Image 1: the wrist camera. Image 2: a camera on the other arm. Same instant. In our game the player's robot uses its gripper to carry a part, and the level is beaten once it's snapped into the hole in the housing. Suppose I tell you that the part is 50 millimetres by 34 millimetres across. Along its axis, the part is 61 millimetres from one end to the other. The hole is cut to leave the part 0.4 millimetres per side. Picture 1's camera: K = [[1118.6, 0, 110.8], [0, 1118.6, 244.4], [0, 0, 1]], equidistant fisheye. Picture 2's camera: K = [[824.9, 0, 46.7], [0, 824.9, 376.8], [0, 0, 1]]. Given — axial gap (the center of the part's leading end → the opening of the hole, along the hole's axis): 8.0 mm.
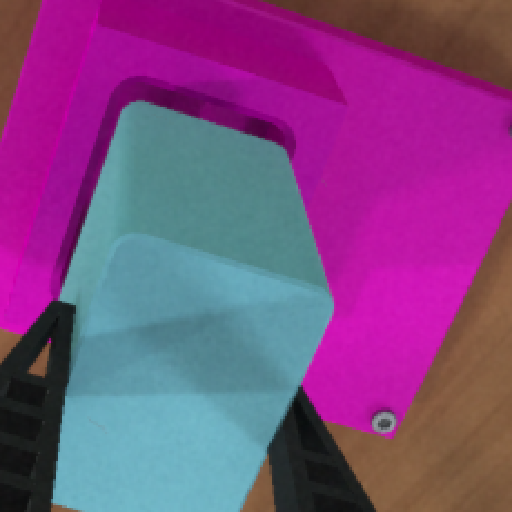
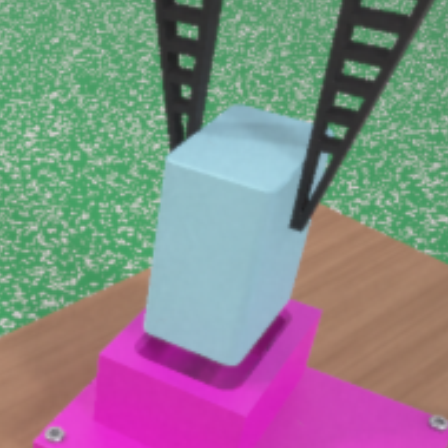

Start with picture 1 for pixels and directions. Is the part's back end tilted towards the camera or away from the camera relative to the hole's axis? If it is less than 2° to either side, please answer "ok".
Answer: ok
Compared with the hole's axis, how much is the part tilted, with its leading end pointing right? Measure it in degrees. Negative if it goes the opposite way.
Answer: 0
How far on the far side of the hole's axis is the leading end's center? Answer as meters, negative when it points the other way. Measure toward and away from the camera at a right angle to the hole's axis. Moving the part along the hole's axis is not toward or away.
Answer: 0.0001
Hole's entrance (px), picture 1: [169, 217]
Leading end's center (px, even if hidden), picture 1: [169, 234]
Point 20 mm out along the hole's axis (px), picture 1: [170, 260]
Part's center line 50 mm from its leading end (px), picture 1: [174, 365]
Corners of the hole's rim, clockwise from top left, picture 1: [126, 79], [292, 132], [207, 342], [54, 297]
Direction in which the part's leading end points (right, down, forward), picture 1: [0.03, -0.42, 0.90]
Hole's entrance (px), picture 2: [215, 331]
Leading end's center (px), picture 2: [218, 312]
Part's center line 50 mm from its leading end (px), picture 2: [246, 178]
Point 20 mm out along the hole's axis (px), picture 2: [224, 283]
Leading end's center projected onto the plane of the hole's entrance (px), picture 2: [215, 331]
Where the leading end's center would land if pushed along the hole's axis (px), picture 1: [169, 218]
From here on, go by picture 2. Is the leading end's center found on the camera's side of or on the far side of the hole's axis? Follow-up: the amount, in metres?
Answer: Camera's side, 0.0001 m
